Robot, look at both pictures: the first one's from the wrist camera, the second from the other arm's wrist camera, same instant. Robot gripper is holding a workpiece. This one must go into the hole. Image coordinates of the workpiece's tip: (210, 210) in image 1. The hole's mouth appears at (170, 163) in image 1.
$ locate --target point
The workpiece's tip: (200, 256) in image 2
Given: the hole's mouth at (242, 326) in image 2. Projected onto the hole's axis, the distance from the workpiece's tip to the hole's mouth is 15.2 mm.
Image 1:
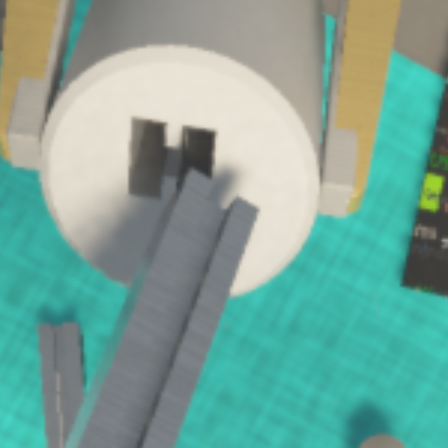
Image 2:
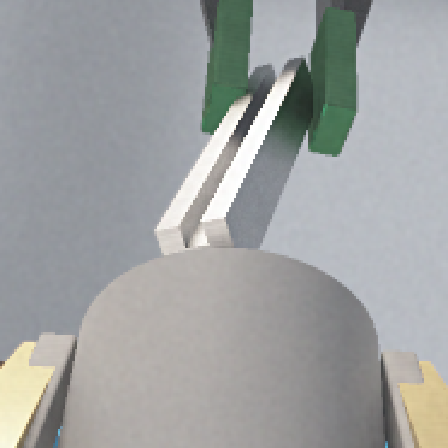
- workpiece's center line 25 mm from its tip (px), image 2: (229, 199)
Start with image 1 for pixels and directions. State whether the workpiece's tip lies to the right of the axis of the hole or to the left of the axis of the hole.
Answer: right
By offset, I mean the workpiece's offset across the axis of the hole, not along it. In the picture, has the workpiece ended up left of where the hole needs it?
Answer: No
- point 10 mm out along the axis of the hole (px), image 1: (164, 191)
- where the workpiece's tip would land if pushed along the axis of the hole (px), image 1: (217, 166)
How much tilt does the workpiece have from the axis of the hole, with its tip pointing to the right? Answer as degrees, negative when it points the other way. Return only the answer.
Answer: 9
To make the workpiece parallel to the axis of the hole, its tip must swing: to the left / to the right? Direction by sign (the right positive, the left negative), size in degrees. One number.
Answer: -9
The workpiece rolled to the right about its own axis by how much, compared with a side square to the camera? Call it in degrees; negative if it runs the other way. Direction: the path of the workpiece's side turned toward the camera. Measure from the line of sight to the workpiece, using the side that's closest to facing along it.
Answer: 10
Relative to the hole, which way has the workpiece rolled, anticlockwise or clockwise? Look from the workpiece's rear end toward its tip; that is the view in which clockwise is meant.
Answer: clockwise
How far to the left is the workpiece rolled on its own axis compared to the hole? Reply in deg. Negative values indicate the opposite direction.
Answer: -22
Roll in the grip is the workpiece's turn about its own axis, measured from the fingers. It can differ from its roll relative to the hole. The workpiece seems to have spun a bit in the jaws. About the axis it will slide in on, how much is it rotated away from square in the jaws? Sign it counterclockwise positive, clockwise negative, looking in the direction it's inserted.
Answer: -29°
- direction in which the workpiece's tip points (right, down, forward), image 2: [-0.11, 0.38, -0.92]
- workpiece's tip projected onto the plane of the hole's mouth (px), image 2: (194, 320)
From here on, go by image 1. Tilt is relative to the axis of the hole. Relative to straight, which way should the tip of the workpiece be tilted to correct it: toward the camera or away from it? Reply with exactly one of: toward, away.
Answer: away
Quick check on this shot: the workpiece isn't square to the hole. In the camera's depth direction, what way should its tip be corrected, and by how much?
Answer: Away from the camera, 18°
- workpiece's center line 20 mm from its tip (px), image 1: (176, 298)
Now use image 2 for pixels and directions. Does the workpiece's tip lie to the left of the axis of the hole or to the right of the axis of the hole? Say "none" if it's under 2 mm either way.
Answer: left
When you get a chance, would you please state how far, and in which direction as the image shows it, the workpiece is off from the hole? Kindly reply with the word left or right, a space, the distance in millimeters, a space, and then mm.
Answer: left 8.2 mm
